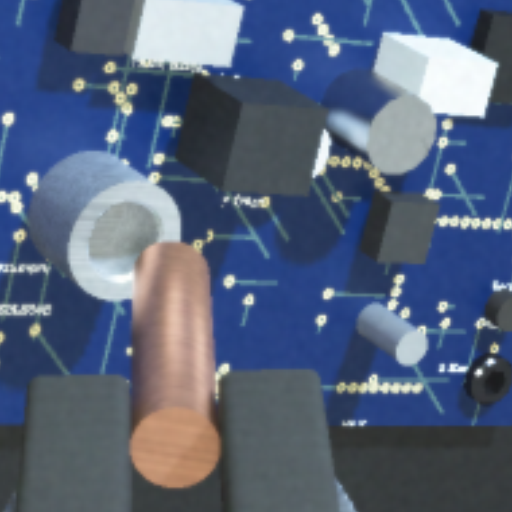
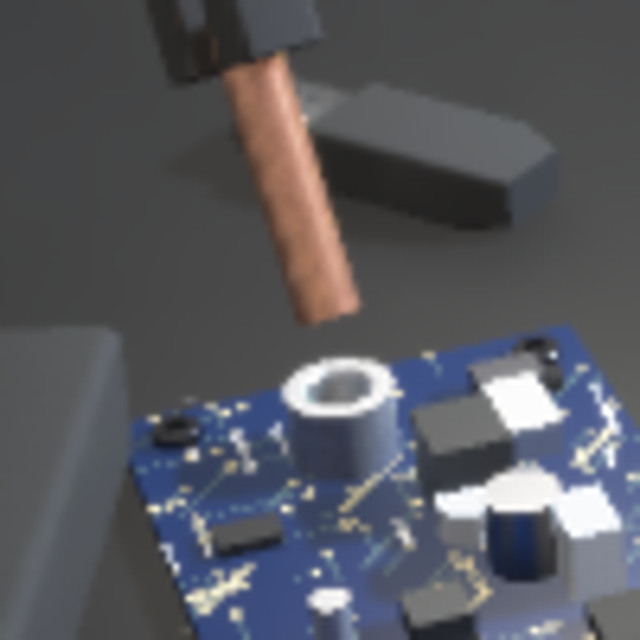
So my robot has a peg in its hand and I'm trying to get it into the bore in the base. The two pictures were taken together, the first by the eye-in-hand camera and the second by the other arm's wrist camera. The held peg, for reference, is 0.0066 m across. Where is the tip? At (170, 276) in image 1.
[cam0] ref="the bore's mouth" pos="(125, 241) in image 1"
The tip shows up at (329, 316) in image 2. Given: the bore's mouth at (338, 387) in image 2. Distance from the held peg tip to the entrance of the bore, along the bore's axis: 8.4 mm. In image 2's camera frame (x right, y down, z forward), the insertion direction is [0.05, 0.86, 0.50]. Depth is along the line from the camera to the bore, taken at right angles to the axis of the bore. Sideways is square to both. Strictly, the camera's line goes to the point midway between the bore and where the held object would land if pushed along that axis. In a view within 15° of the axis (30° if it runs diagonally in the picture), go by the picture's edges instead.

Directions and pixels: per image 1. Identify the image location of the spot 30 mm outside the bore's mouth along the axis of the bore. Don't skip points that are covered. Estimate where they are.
(304, 376)

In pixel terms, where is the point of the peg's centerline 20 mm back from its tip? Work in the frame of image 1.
(173, 377)

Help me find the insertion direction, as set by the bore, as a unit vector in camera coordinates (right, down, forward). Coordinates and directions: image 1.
[-0.49, -0.39, 0.78]

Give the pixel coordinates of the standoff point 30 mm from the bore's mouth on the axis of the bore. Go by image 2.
(307, 127)

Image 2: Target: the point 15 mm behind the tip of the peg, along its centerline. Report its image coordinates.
(285, 174)

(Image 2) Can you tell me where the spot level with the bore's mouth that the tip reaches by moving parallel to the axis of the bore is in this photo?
(338, 387)

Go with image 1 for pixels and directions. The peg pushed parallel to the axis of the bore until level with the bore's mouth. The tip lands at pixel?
(124, 241)

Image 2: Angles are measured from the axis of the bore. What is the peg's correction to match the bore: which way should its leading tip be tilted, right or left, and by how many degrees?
Left, 10 degrees

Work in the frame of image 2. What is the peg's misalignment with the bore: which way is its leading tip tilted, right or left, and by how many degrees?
Right, 10 degrees

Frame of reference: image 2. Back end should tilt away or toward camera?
toward
